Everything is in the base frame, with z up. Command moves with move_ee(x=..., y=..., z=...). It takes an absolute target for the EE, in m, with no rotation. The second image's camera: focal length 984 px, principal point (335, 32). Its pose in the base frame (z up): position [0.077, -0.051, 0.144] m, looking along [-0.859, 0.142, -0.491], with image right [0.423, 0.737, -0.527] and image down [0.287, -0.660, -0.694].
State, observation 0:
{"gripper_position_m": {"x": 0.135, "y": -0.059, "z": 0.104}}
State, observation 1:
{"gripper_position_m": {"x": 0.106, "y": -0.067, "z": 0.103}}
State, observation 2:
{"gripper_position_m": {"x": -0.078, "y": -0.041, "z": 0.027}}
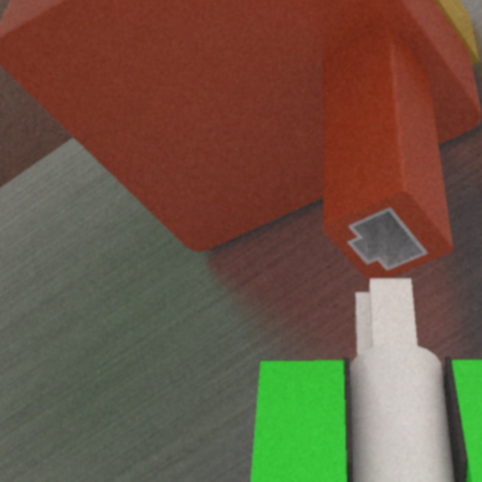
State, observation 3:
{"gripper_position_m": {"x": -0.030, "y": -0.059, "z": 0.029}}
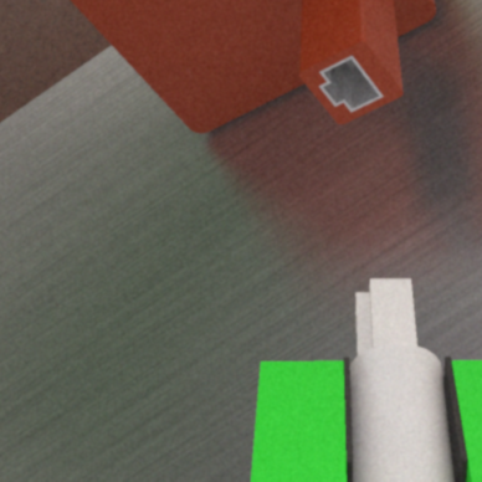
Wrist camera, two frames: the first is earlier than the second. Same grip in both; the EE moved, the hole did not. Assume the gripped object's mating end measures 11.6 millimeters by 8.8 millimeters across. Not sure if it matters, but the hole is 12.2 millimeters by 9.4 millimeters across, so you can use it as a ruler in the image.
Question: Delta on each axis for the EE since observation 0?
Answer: {"x": -0.165, "y": 0.000, "z": -0.075}
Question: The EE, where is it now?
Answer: {"x": -0.030, "y": -0.059, "z": 0.029}
